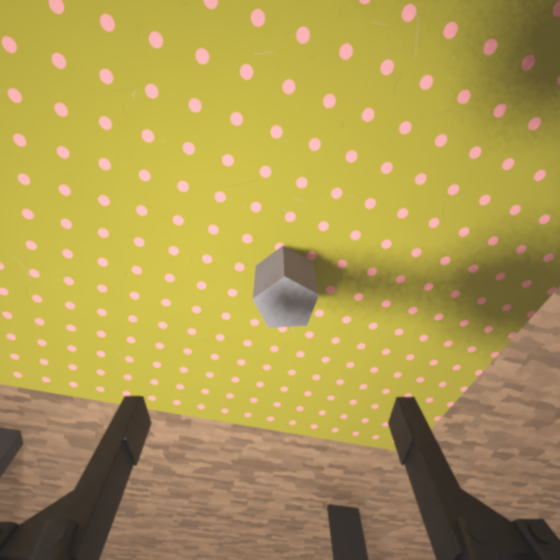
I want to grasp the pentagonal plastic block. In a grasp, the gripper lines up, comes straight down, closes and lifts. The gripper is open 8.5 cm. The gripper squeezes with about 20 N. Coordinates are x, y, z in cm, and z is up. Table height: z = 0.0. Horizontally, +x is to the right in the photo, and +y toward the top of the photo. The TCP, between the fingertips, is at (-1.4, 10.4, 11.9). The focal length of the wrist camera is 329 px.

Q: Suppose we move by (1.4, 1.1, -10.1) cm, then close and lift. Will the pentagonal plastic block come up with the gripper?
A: No.
